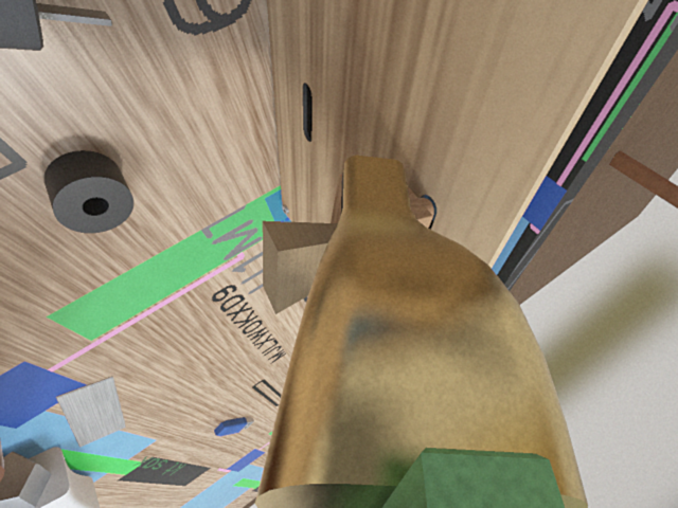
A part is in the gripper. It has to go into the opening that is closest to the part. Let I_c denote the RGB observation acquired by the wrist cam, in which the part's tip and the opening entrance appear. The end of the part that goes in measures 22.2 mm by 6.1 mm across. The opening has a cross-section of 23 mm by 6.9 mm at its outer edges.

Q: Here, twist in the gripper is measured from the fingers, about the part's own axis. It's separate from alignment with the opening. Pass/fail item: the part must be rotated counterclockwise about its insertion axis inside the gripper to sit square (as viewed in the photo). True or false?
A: True
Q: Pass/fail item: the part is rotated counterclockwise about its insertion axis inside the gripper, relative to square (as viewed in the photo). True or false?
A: False
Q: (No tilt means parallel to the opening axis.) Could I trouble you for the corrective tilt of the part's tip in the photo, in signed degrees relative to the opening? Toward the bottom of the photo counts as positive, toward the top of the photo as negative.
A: -8.7°
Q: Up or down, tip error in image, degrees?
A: Down 8.7°
